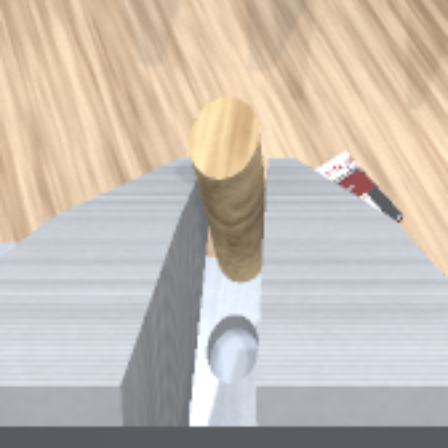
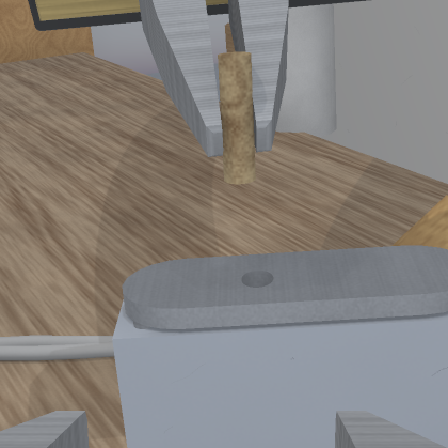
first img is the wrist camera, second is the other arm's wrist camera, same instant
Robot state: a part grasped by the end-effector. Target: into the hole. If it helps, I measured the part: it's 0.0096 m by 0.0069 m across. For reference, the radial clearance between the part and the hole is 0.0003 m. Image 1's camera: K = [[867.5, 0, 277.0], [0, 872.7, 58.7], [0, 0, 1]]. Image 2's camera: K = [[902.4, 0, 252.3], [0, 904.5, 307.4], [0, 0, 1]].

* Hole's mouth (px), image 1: (232, 348)
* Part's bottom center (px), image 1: (244, 245)
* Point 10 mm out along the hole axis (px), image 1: (228, 319)
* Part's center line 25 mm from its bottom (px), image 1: (225, 143)
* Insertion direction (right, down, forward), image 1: [0.02, 0.64, 0.77]
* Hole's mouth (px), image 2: (257, 278)
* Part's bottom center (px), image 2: (239, 179)
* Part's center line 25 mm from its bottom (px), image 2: (234, 60)
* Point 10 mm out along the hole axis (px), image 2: (254, 238)
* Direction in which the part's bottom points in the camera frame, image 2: [0.04, 0.93, 0.36]
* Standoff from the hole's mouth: 25.0 mm
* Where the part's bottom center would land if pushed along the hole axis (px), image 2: (247, 284)
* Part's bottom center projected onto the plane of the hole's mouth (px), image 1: (252, 327)
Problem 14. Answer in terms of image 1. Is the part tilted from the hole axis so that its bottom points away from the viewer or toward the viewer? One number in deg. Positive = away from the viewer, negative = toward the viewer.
4
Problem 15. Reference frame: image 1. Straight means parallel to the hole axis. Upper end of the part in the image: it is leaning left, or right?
left
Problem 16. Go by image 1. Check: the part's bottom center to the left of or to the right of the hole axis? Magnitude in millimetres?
Right, 3.1 mm
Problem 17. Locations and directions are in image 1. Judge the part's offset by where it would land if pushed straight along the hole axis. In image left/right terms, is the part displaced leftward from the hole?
No
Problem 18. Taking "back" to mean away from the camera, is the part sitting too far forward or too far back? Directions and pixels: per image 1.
too far back
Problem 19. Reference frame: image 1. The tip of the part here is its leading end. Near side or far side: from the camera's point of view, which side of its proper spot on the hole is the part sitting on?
Far side
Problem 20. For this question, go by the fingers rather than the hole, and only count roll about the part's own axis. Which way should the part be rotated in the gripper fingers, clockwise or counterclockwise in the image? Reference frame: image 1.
Counterclockwise
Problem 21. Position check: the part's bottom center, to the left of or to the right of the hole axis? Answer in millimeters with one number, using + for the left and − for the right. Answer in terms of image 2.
2.5
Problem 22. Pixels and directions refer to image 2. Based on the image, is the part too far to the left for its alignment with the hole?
Yes
